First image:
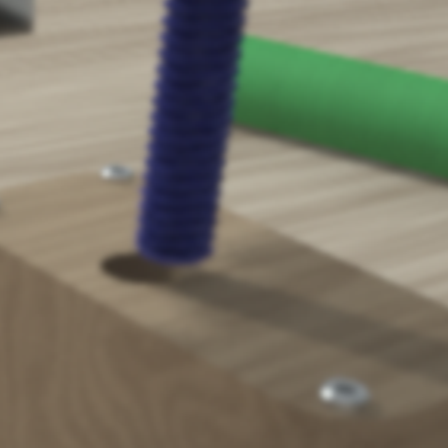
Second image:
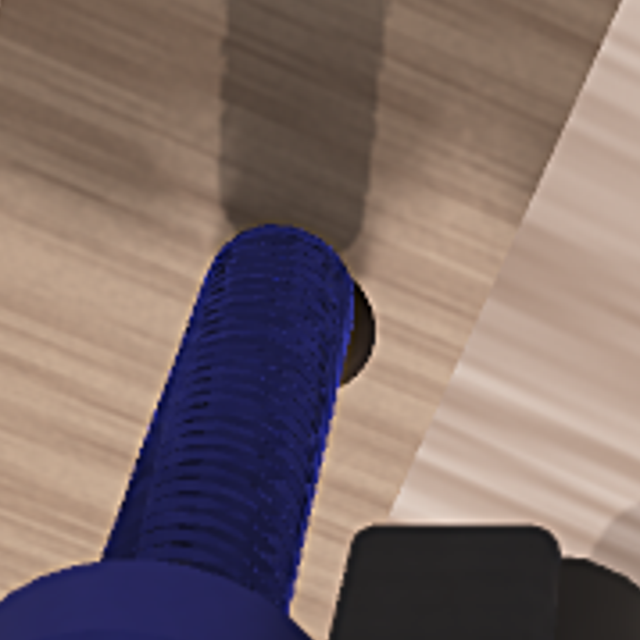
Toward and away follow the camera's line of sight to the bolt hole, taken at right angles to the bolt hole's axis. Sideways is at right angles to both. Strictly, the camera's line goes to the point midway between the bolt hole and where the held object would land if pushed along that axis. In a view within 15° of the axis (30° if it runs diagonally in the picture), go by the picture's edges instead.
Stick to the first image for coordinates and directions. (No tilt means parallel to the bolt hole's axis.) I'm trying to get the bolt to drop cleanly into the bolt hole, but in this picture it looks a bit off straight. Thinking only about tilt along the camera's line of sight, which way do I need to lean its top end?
Away from the camera

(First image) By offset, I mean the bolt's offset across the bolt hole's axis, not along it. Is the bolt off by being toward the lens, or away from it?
Toward the lens, 1 mm.

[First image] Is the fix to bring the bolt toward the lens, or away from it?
Away from the lens, 1 mm.

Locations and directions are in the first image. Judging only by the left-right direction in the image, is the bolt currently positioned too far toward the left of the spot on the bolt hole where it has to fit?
No

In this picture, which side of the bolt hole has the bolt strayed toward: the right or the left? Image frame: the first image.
It has strayed toward the right.
